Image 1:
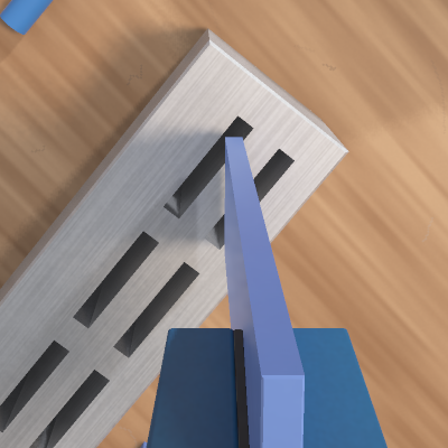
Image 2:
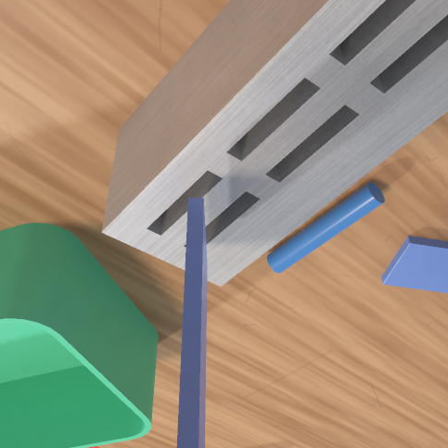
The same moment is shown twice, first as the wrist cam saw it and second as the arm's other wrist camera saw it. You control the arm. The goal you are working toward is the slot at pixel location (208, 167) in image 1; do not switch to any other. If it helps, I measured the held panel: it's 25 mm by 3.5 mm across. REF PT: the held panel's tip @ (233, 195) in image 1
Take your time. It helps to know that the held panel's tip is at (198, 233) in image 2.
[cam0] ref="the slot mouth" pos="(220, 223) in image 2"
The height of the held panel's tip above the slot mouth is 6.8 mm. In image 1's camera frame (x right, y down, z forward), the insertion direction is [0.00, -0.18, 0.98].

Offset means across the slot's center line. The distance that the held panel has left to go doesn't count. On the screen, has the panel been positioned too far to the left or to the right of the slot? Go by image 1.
It has been positioned too far to the right.

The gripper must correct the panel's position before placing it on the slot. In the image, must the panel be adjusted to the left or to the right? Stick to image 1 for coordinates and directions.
To the left

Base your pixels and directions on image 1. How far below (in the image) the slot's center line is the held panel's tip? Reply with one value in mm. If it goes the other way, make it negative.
4.3

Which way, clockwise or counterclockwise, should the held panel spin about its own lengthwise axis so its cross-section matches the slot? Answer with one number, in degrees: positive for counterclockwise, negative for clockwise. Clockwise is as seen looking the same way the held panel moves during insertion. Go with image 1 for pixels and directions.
-39

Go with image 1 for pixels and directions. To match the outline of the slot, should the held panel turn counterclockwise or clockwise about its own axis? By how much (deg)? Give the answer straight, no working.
39° clockwise

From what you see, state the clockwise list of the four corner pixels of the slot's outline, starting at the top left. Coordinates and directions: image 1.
(237, 115), (253, 128), (179, 218), (163, 206)

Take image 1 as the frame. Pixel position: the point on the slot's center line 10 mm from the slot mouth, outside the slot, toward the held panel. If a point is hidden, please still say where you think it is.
(208, 179)

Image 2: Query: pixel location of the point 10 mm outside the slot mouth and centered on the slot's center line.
(220, 254)

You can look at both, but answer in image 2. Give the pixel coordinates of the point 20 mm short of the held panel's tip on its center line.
(196, 304)

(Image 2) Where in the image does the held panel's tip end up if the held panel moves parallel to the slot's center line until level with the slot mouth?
(198, 212)

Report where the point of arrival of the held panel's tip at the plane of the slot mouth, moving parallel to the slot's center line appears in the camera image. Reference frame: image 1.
(232, 186)

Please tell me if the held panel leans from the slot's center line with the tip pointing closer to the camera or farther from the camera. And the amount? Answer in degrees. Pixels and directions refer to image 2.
0°

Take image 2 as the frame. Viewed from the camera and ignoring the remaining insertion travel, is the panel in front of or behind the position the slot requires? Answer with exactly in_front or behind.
in_front

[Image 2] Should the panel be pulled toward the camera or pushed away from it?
pushed
